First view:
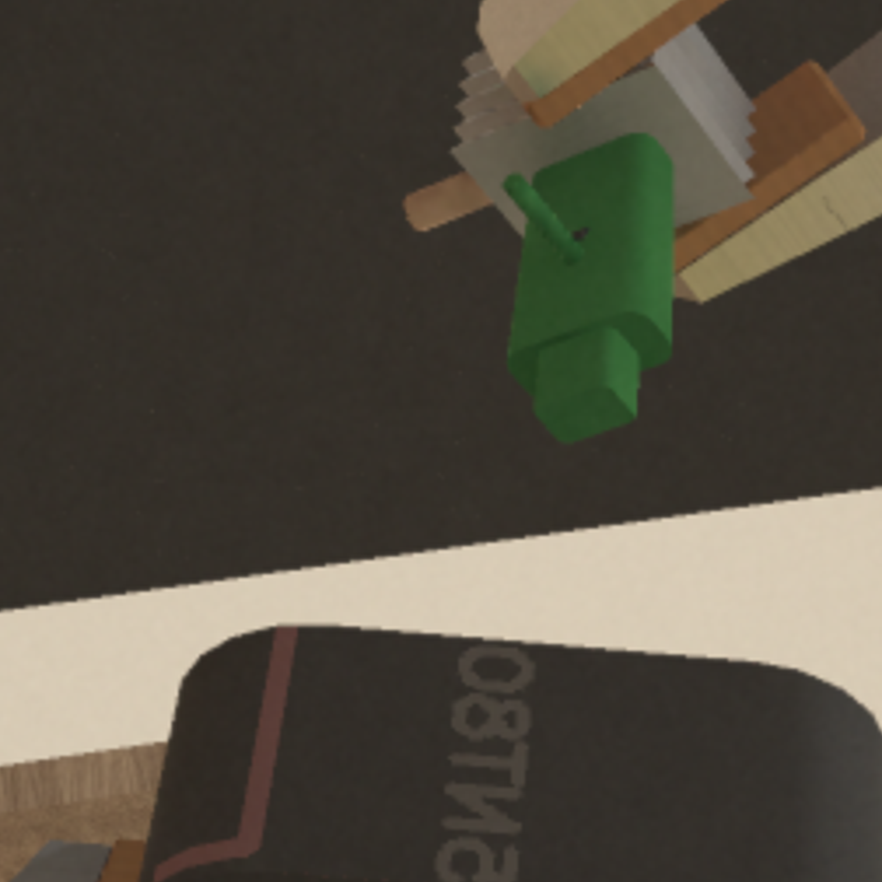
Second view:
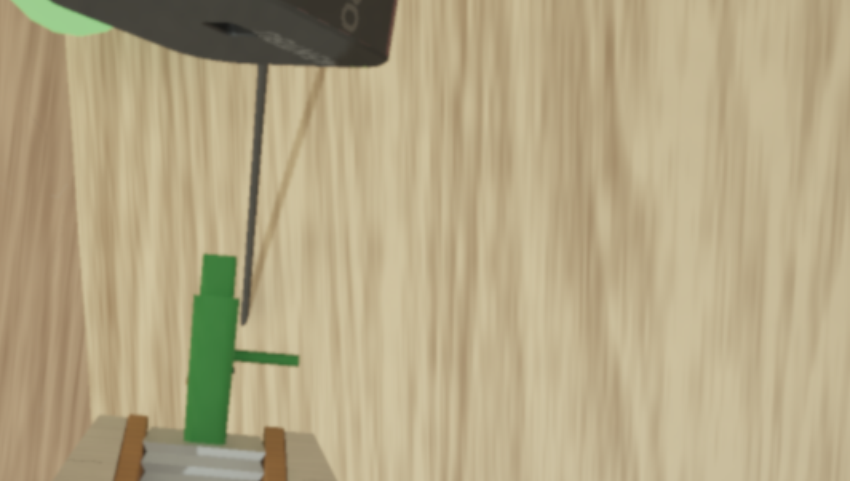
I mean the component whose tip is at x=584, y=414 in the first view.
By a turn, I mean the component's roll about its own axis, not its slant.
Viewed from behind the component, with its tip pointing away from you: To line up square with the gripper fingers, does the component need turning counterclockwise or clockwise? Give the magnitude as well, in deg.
0°

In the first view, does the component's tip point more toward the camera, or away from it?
Toward
